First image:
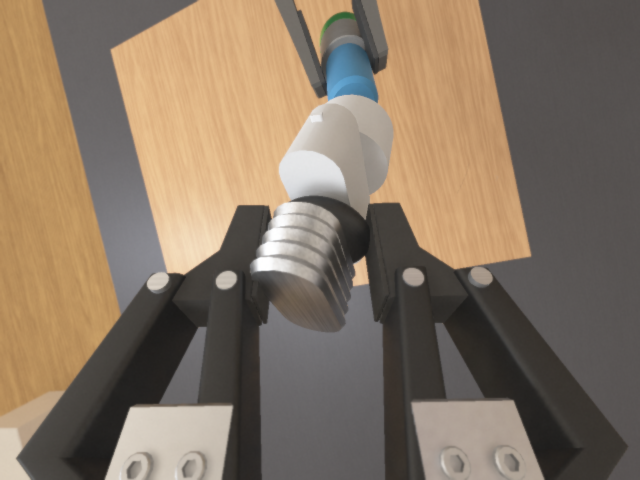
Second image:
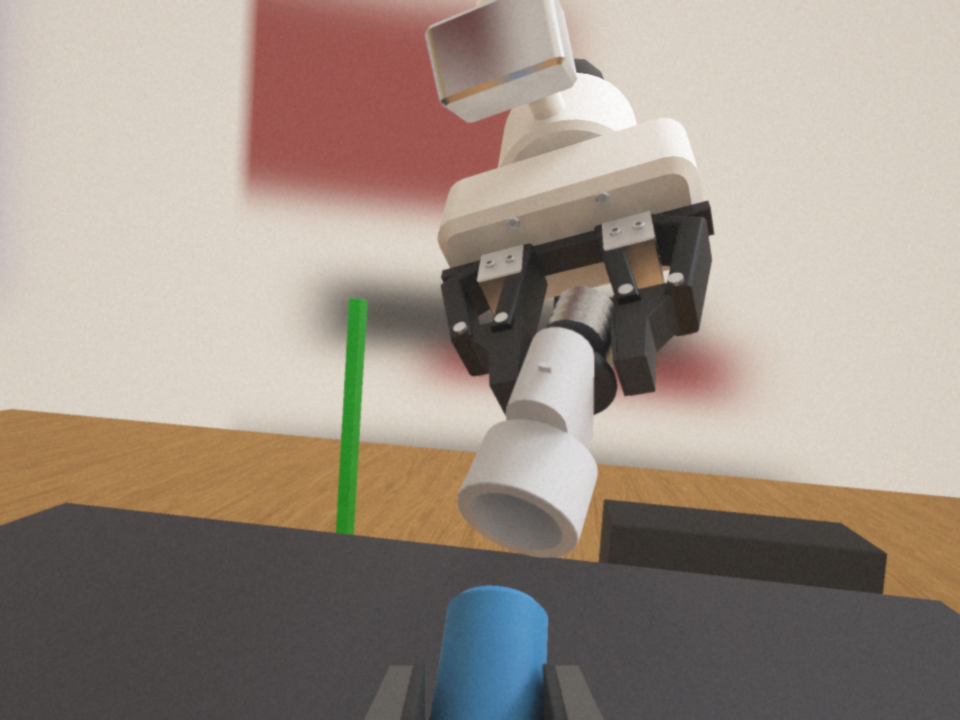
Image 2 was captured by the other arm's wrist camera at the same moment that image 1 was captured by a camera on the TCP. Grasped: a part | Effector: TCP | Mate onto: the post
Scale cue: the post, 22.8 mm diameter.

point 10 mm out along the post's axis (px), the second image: [502, 566]
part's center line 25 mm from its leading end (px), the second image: [543, 446]
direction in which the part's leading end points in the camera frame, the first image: [0.24, -0.80, 0.55]
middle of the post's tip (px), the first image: [353, 104]
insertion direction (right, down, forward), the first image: [-0.02, -0.81, 0.58]
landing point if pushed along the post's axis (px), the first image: [348, 105]
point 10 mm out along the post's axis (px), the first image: [355, 116]
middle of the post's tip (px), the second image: [498, 606]

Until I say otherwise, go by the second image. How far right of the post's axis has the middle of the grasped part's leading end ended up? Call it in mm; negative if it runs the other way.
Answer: 2

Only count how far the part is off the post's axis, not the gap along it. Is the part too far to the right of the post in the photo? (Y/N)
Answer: Y
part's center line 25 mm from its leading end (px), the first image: [339, 176]
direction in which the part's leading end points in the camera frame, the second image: [-0.36, 0.68, -0.64]

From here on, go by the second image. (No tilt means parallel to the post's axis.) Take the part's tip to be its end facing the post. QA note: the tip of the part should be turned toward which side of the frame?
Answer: Right

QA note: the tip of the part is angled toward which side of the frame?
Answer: Left
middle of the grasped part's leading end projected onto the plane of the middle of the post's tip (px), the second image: [508, 606]
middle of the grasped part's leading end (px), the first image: [352, 134]
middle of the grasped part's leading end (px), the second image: [515, 522]

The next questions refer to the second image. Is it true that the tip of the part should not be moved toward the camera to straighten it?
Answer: No
